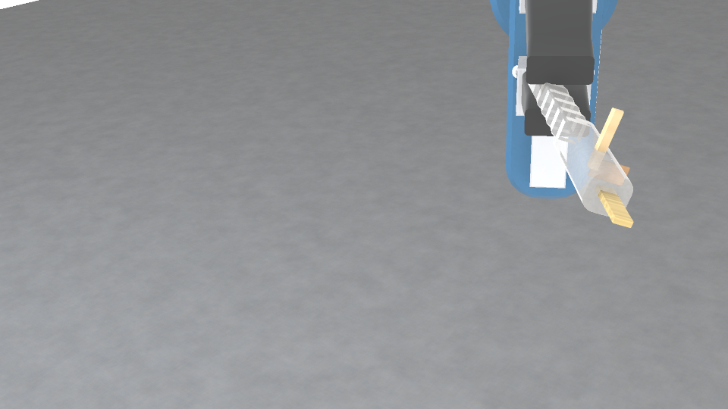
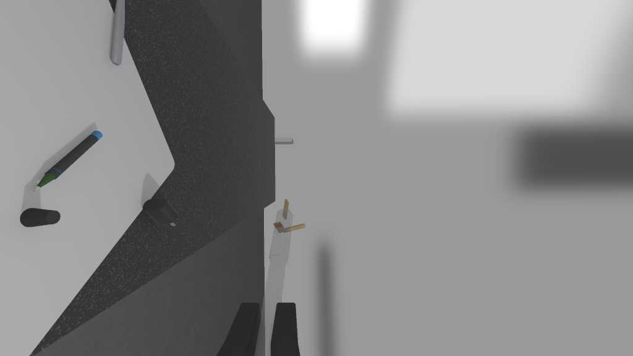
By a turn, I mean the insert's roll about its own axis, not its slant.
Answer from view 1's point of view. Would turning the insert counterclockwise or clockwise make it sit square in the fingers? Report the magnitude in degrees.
counterclockwise, 19°

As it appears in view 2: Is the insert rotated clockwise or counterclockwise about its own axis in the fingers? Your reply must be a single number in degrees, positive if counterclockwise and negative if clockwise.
19
